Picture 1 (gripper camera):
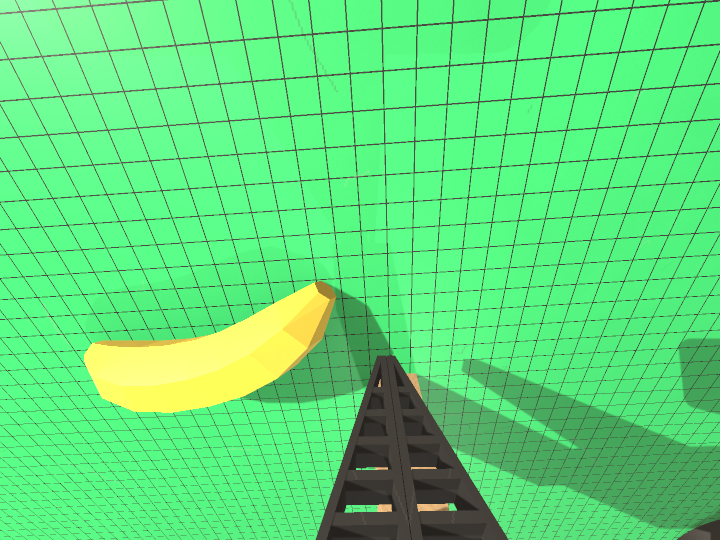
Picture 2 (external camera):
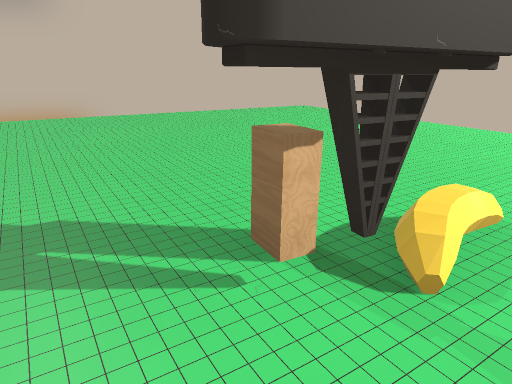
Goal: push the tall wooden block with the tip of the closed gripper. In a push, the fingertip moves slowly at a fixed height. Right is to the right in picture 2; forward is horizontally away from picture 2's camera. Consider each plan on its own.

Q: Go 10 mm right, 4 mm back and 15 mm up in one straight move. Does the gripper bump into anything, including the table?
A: No.

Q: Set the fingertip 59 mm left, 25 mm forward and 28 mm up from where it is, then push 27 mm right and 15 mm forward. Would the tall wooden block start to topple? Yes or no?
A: Yes
